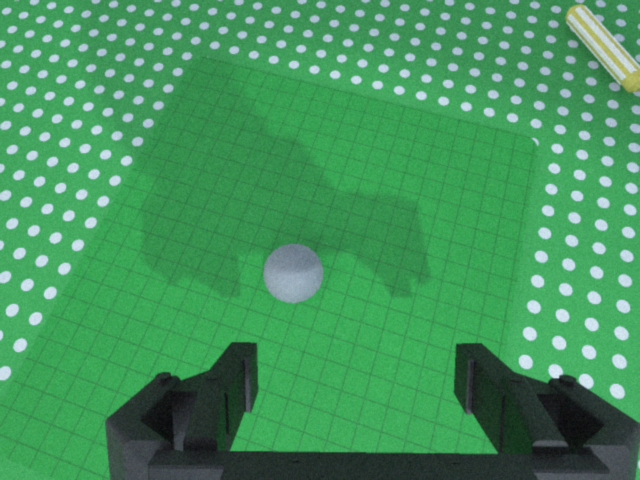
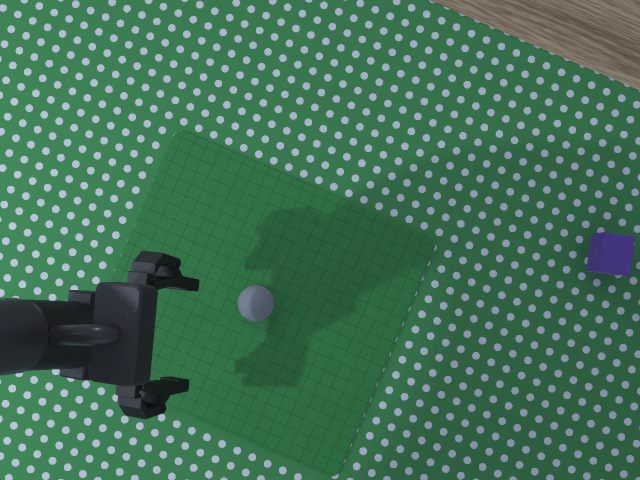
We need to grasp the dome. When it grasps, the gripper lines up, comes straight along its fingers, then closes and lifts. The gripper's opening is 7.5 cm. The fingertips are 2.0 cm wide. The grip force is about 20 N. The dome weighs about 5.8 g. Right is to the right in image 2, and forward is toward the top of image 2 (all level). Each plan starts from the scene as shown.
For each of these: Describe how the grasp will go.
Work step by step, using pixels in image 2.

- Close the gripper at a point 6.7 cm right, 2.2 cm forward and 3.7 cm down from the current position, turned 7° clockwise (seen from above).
Open fingertips: (257, 348) and (274, 265)
Their height above the table: 2.0 cm
Way in: clear.
The fingers overlap it by 0.2 cm from their tips.
They meet a corner or a slope.
That's too steep for friction to hold.
Answer: It slips out as the fingers close.

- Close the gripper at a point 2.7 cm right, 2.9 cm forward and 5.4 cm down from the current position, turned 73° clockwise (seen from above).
Open fingertips: (182, 306) and (262, 290)
Their height above the table: 0.3 cm
Way in: a finger hits the dome at (263, 292).
Answer: A finger hits the dome on the way in.
